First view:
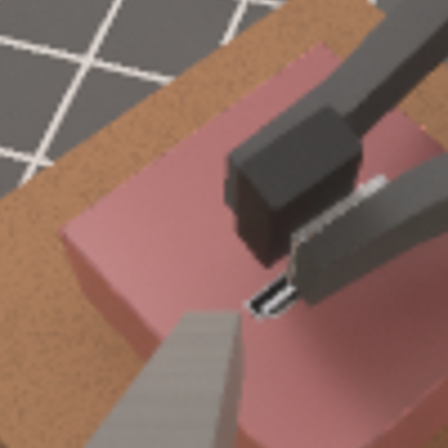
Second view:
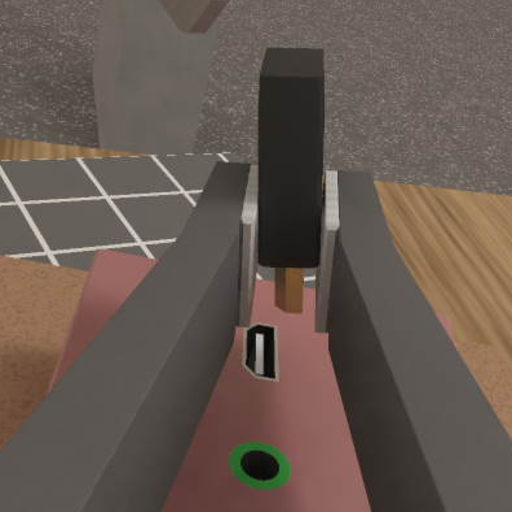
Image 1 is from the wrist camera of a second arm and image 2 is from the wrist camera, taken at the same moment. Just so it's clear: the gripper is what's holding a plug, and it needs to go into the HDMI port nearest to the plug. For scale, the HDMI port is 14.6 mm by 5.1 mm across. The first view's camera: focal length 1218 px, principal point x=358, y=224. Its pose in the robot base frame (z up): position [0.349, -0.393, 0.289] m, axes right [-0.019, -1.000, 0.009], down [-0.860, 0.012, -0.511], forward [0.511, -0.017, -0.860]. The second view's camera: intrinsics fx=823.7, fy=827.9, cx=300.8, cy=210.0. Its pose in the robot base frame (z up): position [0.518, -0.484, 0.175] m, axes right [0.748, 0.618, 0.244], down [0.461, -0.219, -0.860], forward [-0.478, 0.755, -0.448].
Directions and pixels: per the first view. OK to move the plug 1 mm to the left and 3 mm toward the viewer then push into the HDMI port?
Not yet. Swing the plug's rear end 5° to the left and 13° away from the viewer, pivoting on its tip. Twist it 4° anticlockwise, as seen from its rear end. Then make that move, and slide it straight in.

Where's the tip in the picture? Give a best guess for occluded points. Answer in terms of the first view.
x=288, y=236

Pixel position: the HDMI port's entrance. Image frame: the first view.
x=285, y=290

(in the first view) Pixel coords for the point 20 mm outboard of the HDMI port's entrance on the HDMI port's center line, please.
x=281, y=236

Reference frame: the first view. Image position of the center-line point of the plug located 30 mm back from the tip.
x=298, y=176

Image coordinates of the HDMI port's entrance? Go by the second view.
x=260, y=349

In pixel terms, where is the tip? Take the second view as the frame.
x=289, y=292

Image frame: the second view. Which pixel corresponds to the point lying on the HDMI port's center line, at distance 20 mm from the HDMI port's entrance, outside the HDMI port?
x=287, y=254

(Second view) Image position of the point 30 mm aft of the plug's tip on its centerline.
x=292, y=118

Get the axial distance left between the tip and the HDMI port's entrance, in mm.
15 mm

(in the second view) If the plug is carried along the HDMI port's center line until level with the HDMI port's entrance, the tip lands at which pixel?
x=269, y=361

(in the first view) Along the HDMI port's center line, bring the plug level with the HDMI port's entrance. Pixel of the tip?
x=291, y=275
